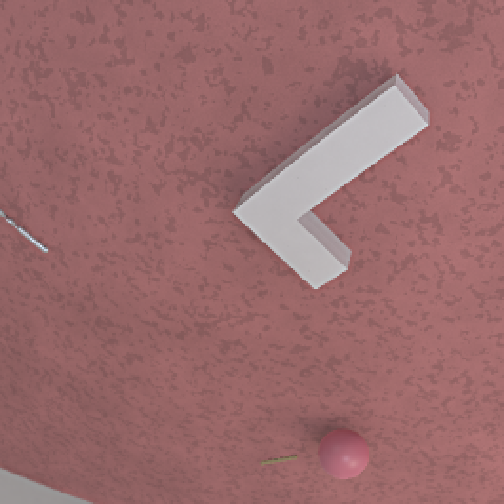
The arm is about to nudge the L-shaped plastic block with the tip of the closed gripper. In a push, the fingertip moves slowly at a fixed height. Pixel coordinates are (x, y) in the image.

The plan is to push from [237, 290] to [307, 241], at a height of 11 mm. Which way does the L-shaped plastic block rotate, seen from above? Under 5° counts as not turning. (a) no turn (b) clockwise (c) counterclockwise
c
